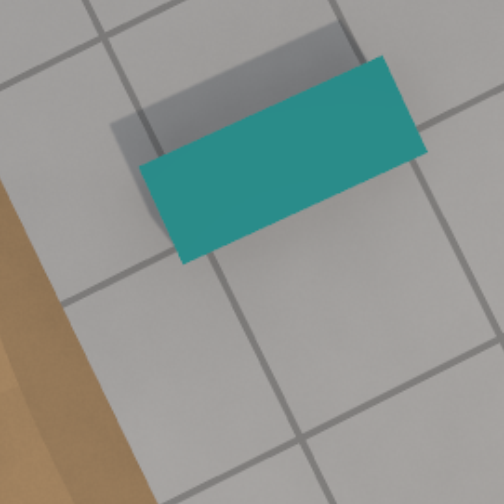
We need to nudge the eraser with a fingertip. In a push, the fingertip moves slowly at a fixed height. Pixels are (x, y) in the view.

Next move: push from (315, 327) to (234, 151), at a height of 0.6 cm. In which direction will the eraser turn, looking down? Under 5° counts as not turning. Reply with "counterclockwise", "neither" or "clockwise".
clockwise
